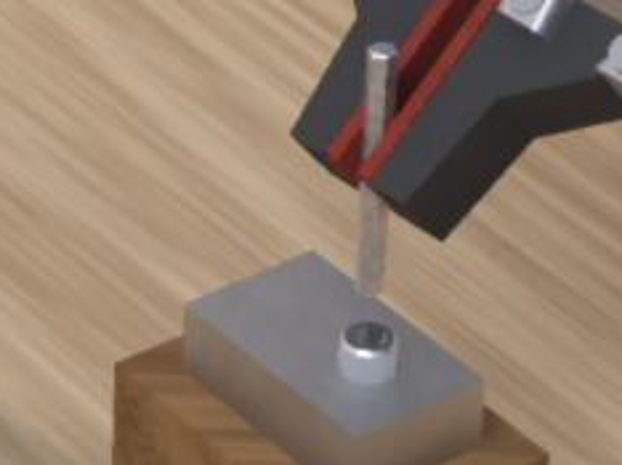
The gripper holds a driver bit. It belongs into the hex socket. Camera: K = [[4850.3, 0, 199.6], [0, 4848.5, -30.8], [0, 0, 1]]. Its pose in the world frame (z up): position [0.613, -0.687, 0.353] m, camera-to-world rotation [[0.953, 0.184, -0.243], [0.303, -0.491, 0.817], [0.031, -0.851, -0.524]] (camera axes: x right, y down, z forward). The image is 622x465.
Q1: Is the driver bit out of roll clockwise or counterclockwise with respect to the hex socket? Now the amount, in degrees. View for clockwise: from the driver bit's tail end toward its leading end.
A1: Hard to tell from this view: somewhere between 24° clockwise and 10° counterclockwise. A closer look or another angle would help.
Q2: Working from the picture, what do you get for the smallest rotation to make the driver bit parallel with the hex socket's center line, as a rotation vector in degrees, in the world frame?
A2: [0, 0, 0]
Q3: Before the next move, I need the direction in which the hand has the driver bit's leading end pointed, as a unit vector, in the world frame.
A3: [0.00, 0.00, -1.00]
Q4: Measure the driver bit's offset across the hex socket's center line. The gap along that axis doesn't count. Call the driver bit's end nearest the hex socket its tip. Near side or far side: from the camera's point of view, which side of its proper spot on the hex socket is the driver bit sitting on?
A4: Near side
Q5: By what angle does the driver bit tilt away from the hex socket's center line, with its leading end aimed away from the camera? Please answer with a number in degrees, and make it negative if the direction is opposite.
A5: 0
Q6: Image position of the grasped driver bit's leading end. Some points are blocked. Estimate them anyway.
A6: [368, 290]
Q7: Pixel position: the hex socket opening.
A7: [369, 336]
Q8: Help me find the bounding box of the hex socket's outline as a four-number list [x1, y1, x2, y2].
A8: [353, 327, 385, 346]
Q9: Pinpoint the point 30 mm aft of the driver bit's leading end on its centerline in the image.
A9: [382, 64]
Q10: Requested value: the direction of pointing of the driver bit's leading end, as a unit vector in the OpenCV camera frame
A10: [-0.03, 0.85, 0.52]
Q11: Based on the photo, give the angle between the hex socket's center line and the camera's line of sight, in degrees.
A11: 54°
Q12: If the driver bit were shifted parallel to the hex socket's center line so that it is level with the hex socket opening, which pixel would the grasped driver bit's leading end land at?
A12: [365, 341]
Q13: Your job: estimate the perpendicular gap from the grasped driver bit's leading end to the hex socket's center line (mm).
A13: 1 mm
